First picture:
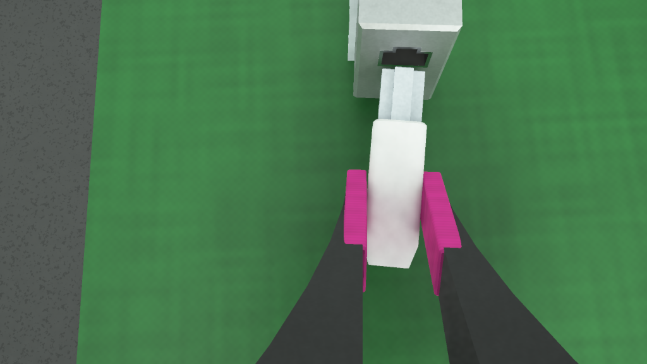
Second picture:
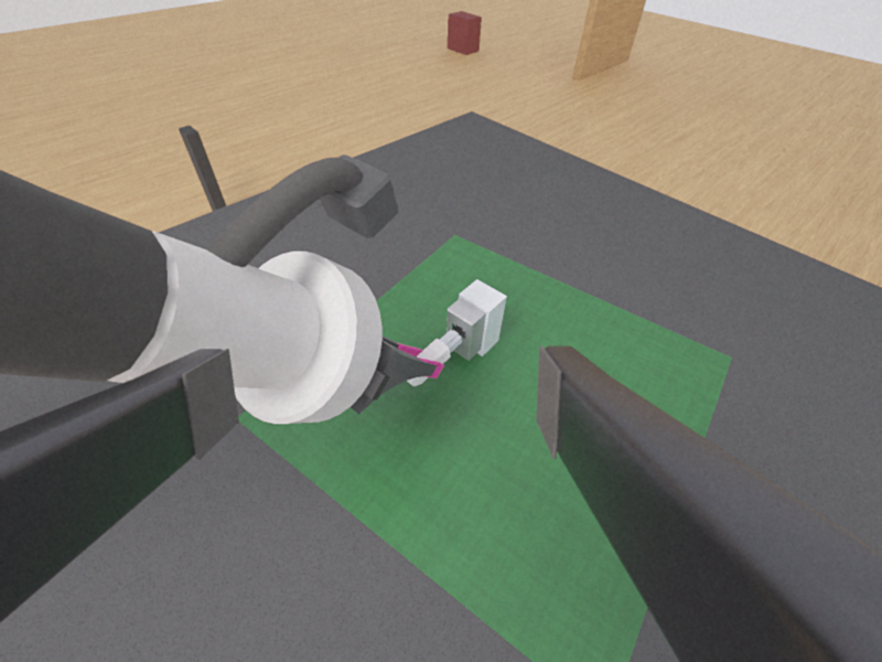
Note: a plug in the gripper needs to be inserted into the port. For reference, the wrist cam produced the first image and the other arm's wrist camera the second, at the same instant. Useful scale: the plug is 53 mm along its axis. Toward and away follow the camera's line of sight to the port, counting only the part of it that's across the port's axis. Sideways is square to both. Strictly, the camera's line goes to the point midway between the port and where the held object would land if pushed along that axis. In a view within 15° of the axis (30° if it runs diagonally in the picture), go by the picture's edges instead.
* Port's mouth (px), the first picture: (404, 59)
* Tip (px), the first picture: (402, 73)
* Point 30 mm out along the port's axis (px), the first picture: (403, 164)
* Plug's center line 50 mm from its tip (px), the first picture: (388, 253)
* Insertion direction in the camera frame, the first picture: [0.04, -0.97, 0.25]
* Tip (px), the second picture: (456, 335)
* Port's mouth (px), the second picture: (458, 331)
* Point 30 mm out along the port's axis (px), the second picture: (434, 353)
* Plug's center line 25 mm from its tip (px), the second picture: (434, 355)
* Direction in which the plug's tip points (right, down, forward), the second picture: [0.69, -0.61, 0.39]
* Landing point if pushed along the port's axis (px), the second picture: (458, 333)
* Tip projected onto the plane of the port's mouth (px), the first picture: (402, 64)
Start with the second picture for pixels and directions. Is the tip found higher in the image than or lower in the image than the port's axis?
Lower
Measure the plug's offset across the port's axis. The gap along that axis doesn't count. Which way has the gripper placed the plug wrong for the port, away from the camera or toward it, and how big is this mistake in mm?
Away from the camera, 2.8 mm.
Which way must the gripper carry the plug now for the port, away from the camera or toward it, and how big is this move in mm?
Toward the camera, 2.8 mm.
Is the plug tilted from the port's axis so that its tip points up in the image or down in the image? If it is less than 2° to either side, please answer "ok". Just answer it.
ok
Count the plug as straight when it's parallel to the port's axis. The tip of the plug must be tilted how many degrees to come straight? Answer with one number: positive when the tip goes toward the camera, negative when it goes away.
-8°
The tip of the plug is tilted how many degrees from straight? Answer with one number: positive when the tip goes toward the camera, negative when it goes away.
+8°
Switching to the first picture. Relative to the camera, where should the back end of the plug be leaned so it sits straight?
Toward the camera
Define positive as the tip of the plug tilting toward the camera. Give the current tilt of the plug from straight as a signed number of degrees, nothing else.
8
